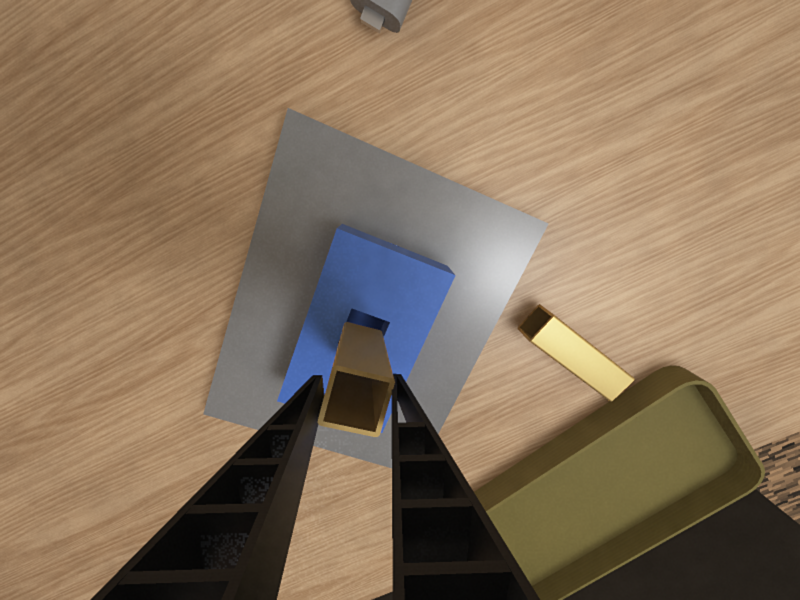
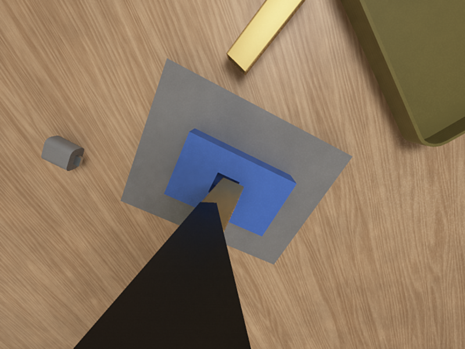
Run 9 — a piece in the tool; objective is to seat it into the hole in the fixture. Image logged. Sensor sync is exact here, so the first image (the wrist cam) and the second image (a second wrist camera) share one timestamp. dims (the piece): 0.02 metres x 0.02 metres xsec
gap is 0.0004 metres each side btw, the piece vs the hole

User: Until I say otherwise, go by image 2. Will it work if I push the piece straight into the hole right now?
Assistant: Not yet. Tilt the piece's rear end 11° right and 3° away from the camera, pivoting on its tip. Turn it 6° clockwise, as seen from its rear end. Shift the piece 5.4 mm left and 2.2 mm towards the camera. Then push it straight in.
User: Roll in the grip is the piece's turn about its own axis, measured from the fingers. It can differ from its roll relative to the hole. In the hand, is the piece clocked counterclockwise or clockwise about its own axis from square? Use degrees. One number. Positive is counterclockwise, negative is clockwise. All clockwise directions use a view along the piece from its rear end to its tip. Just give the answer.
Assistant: -16
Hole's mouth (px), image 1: (363, 332)
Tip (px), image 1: (358, 344)
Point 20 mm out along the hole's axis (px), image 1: (361, 350)
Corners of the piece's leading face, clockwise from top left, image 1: (344, 321), (383, 331), (372, 367), (334, 358)
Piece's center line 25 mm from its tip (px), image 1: (358, 359)
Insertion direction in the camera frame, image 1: [-0.05, -0.31, 0.95]
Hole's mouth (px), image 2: (223, 187)
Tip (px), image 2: (229, 191)
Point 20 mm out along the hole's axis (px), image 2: (222, 197)
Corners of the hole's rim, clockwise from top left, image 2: (217, 172), (239, 182), (229, 201), (208, 192)
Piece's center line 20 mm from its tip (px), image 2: (223, 200)
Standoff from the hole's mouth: 3.1 mm
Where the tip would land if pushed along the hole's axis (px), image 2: (229, 190)
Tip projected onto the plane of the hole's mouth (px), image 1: (359, 342)
